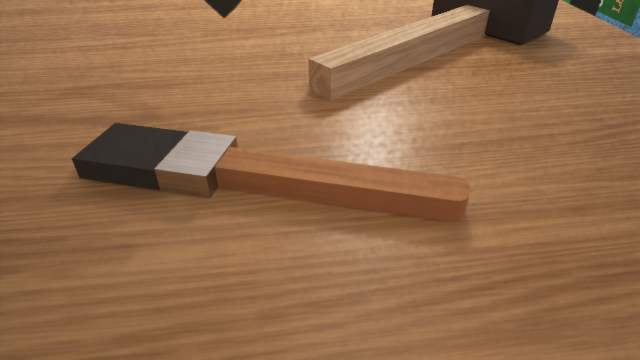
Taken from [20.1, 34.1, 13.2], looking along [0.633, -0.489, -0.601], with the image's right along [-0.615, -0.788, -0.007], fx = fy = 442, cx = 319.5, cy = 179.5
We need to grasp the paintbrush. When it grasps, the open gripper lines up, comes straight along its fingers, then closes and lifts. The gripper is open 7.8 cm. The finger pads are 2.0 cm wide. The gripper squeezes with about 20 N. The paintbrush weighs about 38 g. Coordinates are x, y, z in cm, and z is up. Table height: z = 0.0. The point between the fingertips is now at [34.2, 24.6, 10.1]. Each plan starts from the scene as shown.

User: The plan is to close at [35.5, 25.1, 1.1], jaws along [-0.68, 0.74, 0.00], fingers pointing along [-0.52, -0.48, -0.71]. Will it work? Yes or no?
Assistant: Yes

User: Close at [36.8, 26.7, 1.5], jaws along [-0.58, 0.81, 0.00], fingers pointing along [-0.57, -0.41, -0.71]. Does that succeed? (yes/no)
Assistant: yes

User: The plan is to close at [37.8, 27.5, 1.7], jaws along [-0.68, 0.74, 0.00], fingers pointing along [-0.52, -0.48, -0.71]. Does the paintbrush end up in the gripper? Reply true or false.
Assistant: true

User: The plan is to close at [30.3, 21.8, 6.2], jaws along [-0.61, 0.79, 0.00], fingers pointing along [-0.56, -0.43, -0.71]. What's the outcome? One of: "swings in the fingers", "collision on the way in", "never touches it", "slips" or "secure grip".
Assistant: never touches it

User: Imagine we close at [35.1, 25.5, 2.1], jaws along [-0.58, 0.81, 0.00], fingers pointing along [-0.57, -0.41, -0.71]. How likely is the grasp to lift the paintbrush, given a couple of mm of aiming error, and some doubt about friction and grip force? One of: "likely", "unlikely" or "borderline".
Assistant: borderline

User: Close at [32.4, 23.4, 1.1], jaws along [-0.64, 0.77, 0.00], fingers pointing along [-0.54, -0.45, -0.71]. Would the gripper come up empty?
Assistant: No.

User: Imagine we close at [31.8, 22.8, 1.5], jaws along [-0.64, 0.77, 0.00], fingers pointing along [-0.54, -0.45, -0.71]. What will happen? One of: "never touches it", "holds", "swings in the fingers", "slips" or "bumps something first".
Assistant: holds

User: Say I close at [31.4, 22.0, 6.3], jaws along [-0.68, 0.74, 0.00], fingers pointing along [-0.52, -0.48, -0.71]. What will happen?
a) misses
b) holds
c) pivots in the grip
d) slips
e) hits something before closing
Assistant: a
